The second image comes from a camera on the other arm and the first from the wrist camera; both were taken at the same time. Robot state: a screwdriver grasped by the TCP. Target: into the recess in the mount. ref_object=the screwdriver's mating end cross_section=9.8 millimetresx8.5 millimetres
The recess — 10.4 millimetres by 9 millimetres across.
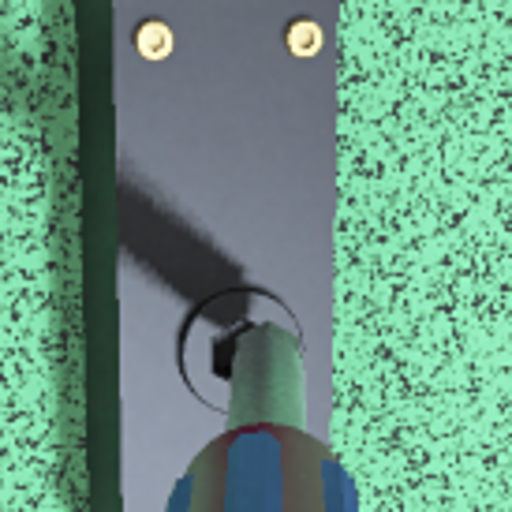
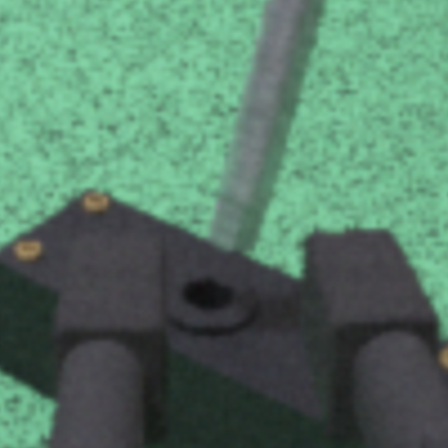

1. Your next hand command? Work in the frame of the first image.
Tilt the screwdriver's back end 16.0° to the right, pivoting on its tip. Shift the screwdriver 3.4 mm toward the bottom of the picture. Then slide it straight in.
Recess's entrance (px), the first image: (243, 353)
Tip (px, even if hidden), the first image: (267, 352)
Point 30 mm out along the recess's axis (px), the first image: (302, 409)
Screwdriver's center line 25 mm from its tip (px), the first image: (267, 399)
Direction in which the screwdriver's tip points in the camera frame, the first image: [-0.02, -0.32, 0.95]
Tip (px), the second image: (230, 244)
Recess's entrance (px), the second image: (208, 293)
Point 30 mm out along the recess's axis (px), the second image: (223, 155)
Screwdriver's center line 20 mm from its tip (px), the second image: (259, 139)
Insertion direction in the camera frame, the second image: [-0.04, 0.89, 0.46]
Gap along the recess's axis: 12.9 mm
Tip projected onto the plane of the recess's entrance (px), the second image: (223, 300)
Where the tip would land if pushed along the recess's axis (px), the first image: (243, 331)
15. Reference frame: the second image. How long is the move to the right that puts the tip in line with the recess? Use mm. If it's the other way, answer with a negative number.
-3.0
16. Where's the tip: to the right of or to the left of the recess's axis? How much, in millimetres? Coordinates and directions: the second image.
3.0 mm right
